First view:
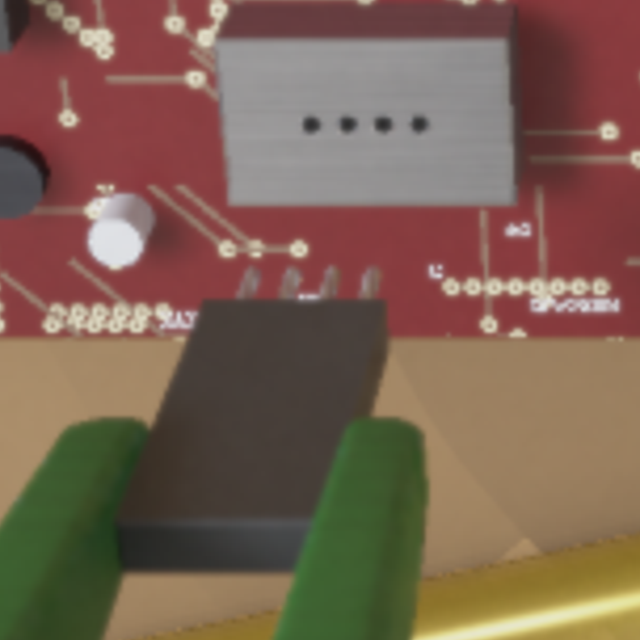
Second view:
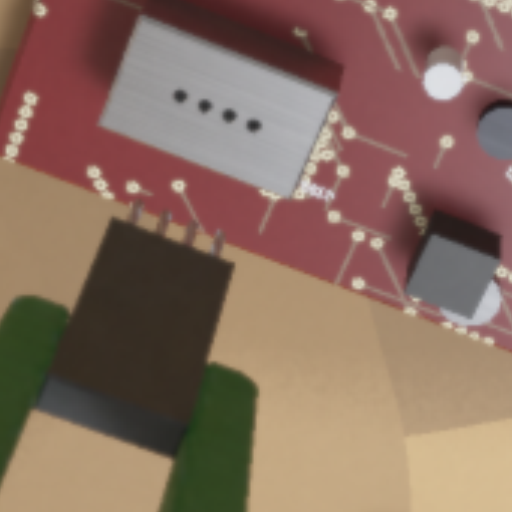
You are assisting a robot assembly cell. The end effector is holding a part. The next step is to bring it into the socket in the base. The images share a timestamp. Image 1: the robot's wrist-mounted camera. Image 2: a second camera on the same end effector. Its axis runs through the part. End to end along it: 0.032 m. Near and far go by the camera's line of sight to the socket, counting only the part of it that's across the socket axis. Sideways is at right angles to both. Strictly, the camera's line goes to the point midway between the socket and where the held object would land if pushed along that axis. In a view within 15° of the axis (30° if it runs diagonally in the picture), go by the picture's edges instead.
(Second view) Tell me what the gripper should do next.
It's lined up and straight, so push it straight in.
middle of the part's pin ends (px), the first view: (313, 274)
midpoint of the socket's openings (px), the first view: (365, 126)
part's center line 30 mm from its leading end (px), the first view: (229, 526)
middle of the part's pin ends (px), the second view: (179, 219)
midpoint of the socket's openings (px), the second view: (216, 111)
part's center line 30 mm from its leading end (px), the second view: (116, 401)
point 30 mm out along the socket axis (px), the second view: (167, 256)
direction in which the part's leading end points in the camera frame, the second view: [0.01, -0.45, 0.89]
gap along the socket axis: 23.1 mm
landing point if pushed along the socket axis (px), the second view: (216, 112)
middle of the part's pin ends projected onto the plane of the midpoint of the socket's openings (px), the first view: (365, 125)
